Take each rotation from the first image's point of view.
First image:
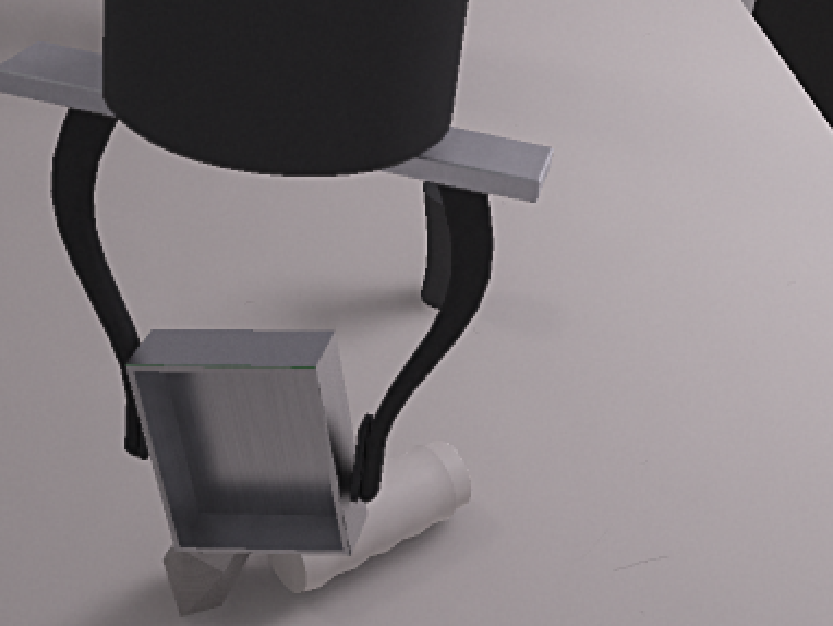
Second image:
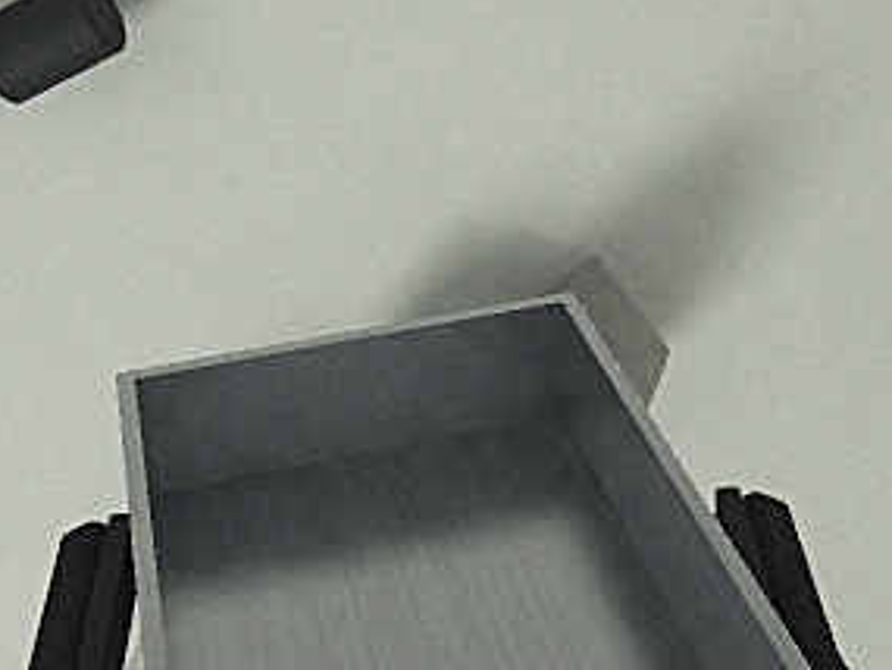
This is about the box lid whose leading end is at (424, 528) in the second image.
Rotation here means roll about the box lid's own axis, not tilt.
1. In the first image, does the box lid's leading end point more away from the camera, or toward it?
Toward
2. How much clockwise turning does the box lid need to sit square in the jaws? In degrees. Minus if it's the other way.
12.8
